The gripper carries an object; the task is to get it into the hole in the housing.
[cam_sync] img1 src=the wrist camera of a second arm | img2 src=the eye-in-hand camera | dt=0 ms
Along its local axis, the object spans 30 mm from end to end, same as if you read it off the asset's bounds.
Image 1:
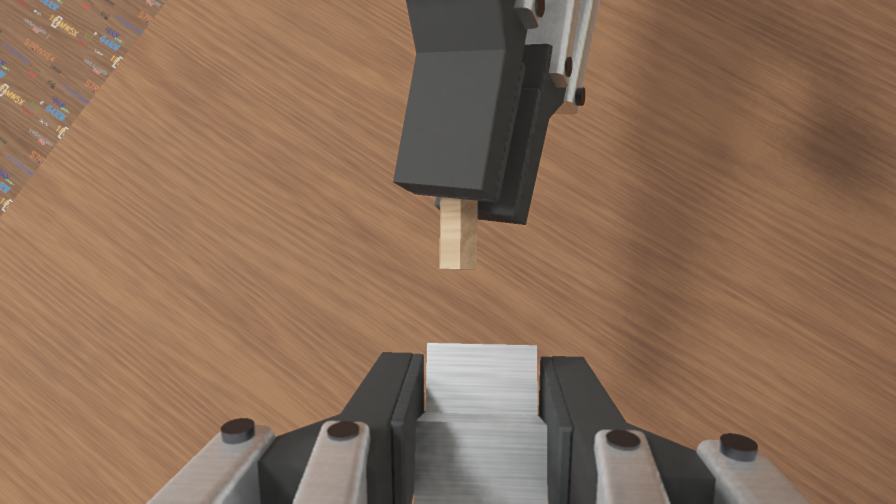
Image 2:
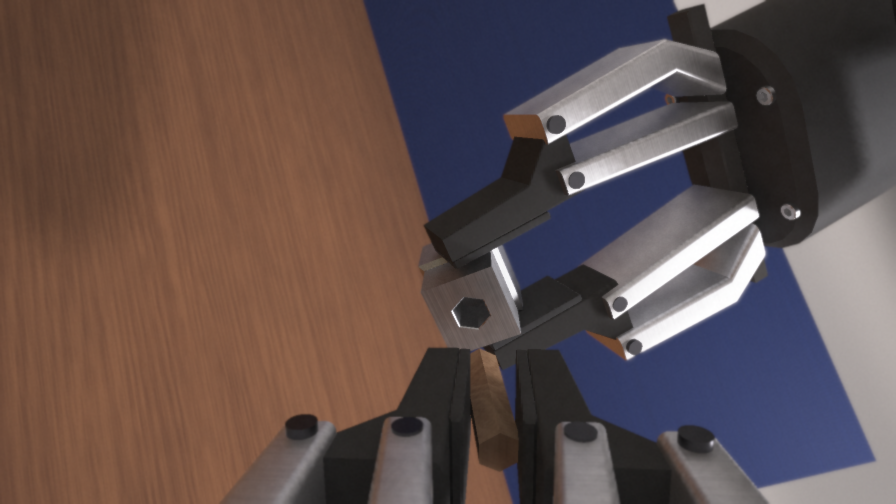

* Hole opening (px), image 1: (481, 344)
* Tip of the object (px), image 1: (457, 269)
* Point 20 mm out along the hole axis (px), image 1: (482, 248)
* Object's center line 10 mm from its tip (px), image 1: (458, 221)
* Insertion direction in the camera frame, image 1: [-0.02, 0.99, -0.17]
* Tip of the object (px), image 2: (479, 364)
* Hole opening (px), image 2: (471, 313)
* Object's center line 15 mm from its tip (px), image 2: (488, 404)
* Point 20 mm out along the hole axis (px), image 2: (470, 357)
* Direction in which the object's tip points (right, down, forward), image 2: [-0.07, -0.34, 0.94]
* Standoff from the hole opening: 15.6 mm
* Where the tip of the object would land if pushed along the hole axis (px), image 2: (479, 329)
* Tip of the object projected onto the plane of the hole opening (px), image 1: (456, 343)
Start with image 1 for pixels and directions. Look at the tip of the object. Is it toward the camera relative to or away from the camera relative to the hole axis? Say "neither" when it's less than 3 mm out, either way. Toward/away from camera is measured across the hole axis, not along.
neither
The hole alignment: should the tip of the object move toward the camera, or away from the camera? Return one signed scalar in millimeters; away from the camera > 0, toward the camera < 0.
-0.2
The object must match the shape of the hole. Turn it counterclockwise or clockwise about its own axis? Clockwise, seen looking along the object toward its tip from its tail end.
Counterclockwise
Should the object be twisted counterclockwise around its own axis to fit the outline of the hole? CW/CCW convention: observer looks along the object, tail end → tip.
Yes
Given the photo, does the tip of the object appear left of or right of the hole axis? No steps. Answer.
Left
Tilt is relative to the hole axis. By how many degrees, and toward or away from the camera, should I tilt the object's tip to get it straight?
7 degrees, toward the camera.
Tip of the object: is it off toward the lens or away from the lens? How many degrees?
Away from the lens, 7°
